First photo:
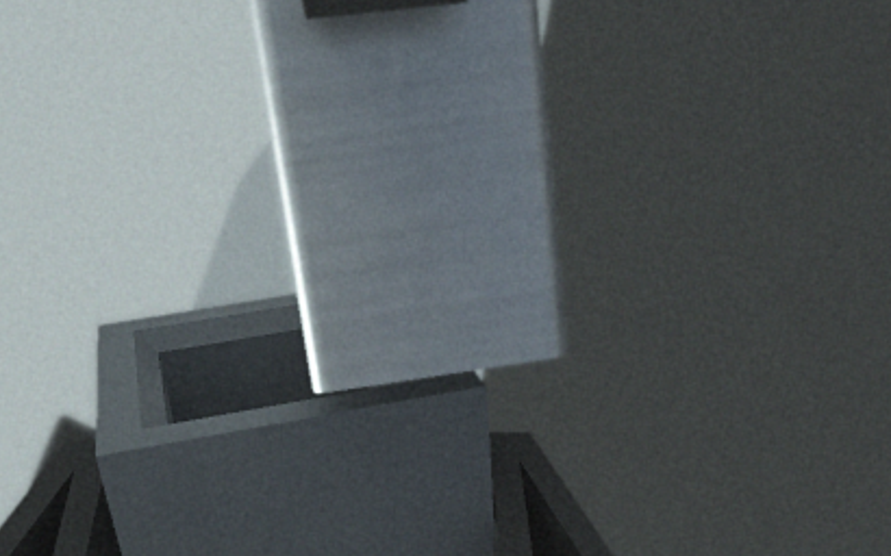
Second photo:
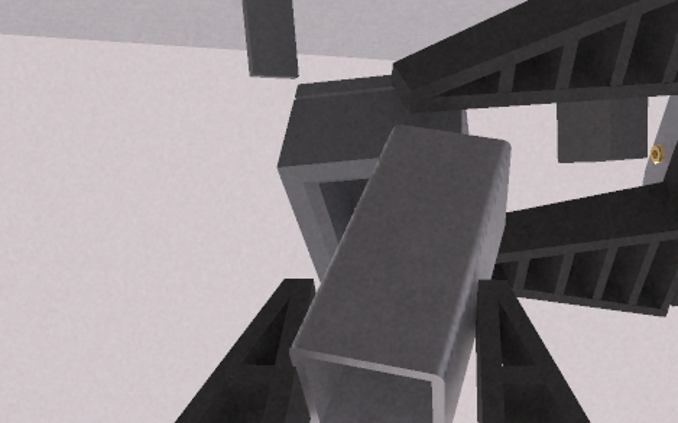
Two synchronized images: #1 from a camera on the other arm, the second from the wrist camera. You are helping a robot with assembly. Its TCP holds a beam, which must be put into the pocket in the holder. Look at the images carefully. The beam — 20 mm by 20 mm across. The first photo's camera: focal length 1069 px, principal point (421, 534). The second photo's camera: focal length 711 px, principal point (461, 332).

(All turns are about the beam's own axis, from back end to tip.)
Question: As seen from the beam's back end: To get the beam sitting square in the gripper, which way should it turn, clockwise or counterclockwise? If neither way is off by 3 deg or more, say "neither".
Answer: neither
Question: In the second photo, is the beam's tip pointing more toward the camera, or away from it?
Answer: Away
